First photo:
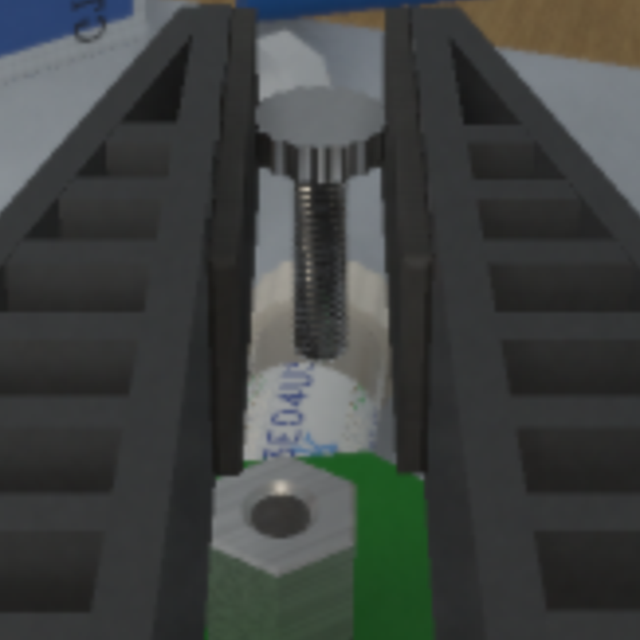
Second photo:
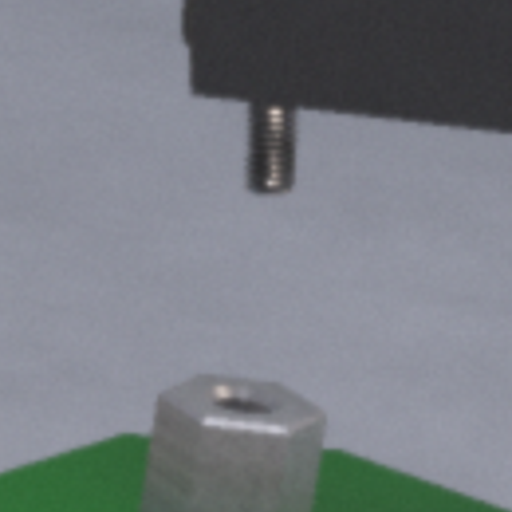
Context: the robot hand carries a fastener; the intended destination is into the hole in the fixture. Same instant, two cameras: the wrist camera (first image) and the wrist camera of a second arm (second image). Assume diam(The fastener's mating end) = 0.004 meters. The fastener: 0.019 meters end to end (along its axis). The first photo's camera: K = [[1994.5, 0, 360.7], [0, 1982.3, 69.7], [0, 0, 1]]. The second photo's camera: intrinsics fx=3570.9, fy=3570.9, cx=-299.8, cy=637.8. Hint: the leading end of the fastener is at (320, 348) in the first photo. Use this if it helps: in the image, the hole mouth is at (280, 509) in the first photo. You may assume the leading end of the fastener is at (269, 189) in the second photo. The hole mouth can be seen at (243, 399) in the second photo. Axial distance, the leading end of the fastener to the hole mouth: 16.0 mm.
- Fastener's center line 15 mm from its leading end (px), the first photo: (320, 168)
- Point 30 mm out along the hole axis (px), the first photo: (279, 197)
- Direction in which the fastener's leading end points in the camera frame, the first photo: [-0.01, 0.90, 0.43]
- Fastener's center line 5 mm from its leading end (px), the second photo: (271, 124)
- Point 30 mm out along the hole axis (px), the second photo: (305, 17)
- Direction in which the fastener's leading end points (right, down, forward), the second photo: [0.03, 0.92, 0.39]
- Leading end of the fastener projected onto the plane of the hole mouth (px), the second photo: (237, 387)
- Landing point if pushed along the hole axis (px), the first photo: (318, 506)

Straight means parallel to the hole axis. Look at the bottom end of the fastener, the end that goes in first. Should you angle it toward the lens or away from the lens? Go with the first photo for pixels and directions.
away

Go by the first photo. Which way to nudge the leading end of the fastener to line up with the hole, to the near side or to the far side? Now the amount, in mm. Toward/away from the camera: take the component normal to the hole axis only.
Near side, 0.3 mm

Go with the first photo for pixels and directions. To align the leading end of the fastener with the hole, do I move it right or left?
Left

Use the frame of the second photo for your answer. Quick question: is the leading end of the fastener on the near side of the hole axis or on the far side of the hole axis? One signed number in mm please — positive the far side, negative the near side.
2.9

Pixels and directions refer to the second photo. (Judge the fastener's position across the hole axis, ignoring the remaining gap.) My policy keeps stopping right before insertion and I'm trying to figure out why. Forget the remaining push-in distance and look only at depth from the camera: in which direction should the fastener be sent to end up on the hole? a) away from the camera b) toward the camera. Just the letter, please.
b
